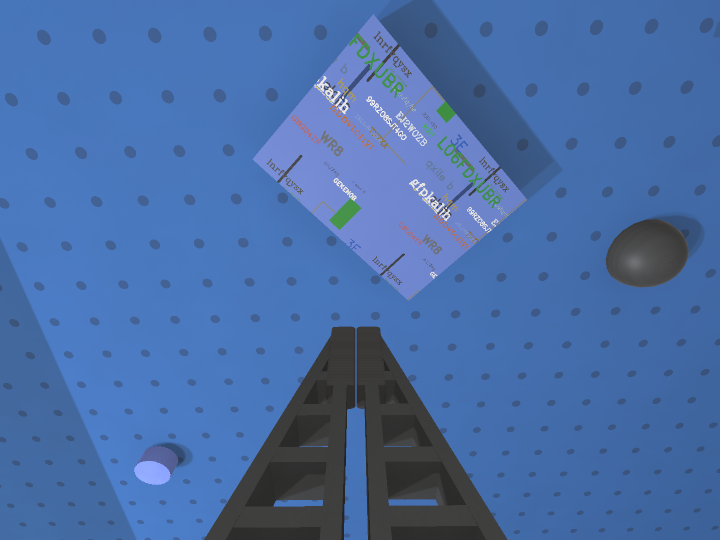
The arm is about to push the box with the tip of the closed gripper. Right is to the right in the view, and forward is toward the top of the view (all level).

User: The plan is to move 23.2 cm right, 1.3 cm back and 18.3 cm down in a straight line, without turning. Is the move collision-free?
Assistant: Yes
